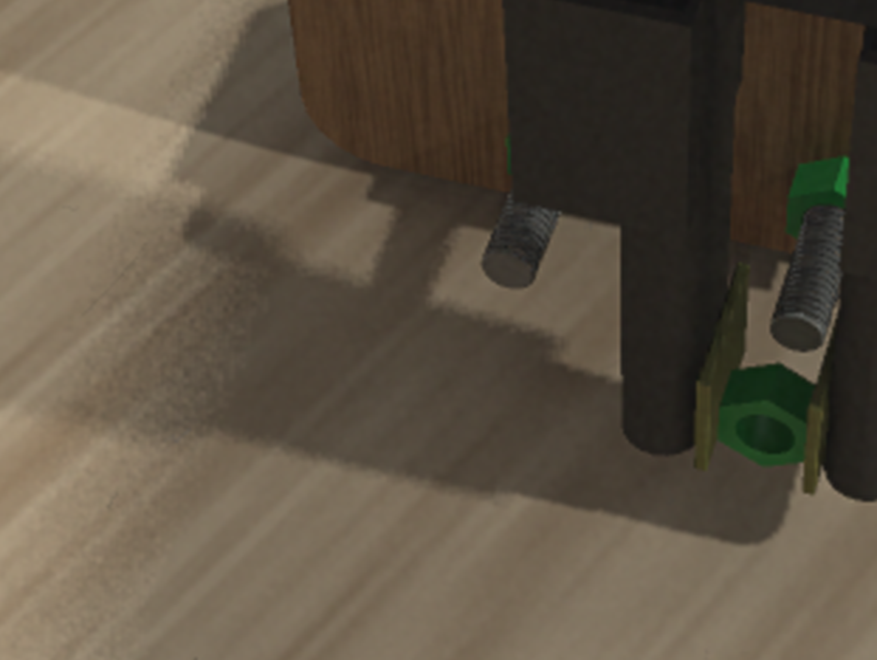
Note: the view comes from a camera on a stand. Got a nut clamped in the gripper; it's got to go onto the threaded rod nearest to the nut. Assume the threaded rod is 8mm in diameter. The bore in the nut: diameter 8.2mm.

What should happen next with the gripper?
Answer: It's lined up and straight, so slide it straight on.
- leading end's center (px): (777, 395)
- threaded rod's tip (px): (796, 334)
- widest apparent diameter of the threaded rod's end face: 56 px
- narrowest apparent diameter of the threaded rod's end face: 35 px
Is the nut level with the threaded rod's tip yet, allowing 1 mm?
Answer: no
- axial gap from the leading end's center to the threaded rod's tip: 11 mm
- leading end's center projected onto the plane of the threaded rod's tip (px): (796, 334)
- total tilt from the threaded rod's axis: 0 degrees
